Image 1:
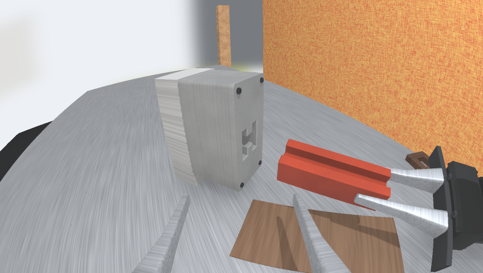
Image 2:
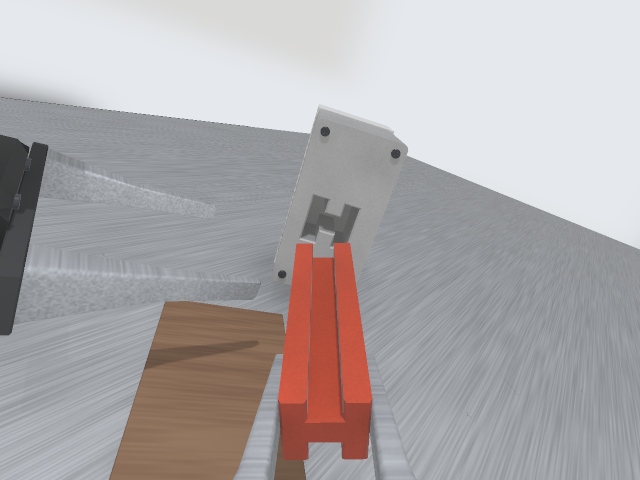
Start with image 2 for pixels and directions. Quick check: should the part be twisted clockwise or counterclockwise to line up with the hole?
clockwise

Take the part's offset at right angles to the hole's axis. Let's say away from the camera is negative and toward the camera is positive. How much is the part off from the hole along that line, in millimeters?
-9.8 mm

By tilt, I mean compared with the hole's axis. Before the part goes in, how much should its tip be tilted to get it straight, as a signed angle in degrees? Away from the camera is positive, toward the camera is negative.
+4.8°

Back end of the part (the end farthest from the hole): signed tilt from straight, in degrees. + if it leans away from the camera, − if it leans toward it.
4.8°

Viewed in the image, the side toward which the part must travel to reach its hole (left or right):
Right

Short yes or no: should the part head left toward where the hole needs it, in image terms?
No
